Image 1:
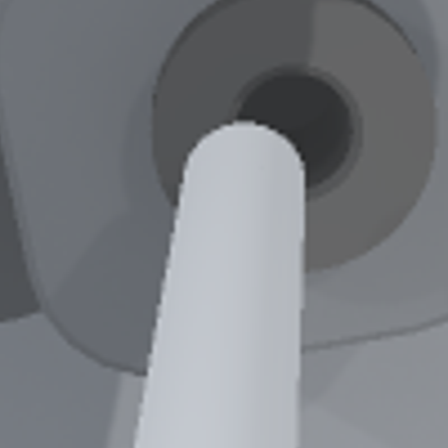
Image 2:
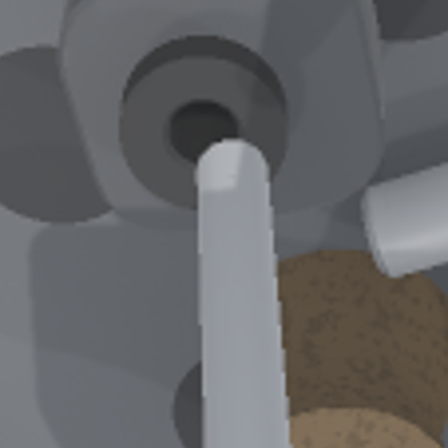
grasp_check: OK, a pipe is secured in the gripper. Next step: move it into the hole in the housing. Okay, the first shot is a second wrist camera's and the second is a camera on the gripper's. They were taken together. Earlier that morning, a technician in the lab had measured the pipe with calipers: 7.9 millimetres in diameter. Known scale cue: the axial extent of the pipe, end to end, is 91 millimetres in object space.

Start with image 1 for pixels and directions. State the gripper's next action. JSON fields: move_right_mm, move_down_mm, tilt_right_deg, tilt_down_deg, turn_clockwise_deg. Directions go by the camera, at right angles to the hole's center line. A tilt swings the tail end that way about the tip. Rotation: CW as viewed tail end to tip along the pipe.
{"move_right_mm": 3.6, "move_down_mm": -1.1, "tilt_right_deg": 3, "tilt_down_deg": -3, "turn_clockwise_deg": 0}
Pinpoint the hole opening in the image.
[294, 134]
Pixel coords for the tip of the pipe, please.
[244, 183]
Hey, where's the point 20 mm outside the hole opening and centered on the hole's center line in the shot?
[306, 199]
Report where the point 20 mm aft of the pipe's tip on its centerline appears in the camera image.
[234, 275]
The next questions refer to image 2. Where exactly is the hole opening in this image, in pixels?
[203, 136]
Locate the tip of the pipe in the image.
[232, 173]
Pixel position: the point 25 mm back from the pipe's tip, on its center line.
[238, 288]
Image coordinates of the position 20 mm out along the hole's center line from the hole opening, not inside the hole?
[197, 229]
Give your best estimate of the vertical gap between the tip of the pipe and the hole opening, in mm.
10.3 mm
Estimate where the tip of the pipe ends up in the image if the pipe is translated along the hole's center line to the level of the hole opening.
[234, 126]
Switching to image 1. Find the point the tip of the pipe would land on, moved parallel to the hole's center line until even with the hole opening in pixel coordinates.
[241, 150]
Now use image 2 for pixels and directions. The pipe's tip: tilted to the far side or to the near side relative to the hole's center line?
far side
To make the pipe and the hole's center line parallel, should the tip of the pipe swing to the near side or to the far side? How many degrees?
near side, 3 deg
